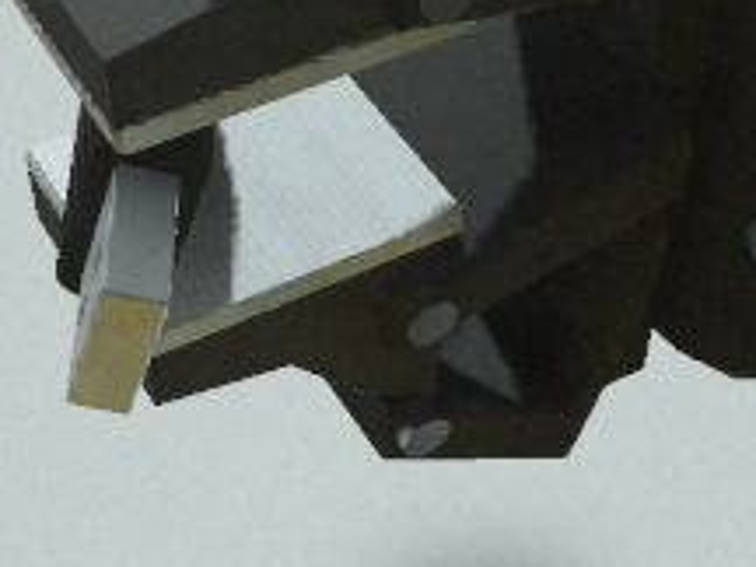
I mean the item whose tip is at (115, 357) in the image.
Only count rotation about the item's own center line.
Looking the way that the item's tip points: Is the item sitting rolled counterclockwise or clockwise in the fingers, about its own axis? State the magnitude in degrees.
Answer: Counterclockwise, 18.2°

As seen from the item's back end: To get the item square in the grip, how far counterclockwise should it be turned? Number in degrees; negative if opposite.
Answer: -18.2

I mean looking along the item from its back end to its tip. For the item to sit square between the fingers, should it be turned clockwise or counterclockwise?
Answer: Clockwise
